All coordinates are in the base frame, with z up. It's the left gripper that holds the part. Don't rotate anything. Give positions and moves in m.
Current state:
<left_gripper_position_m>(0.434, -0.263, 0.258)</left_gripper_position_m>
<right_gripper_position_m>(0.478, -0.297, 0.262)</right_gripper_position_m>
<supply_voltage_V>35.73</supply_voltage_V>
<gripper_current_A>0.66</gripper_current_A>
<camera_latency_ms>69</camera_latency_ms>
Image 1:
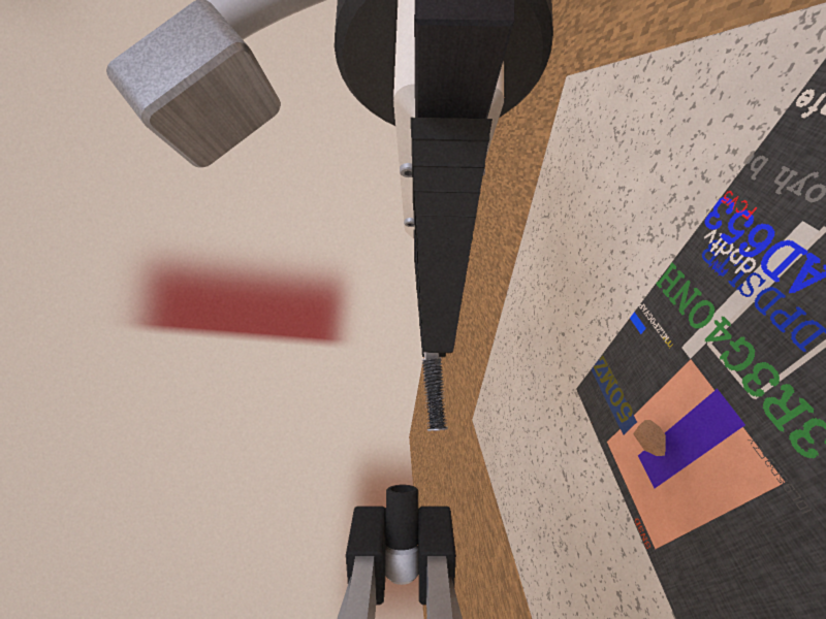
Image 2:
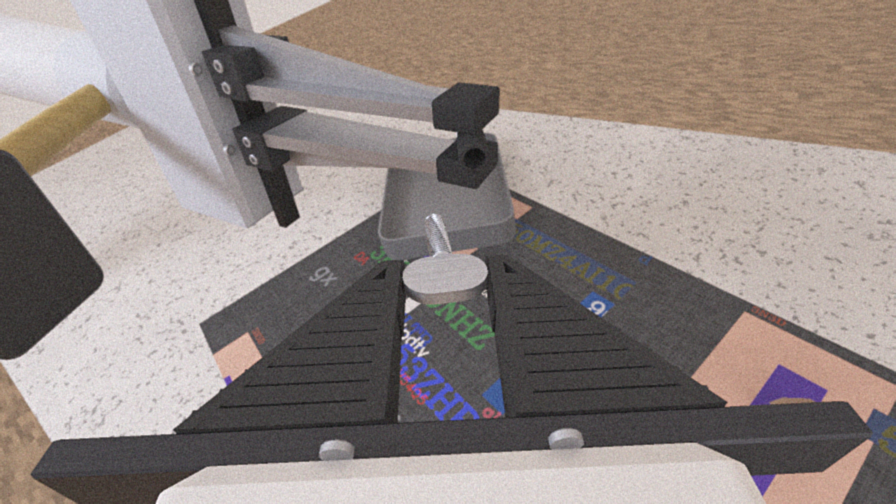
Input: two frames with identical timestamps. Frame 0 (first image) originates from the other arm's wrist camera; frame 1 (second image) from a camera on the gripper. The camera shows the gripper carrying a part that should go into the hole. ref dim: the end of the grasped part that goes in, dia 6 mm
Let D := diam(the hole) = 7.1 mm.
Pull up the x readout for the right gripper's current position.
0.478
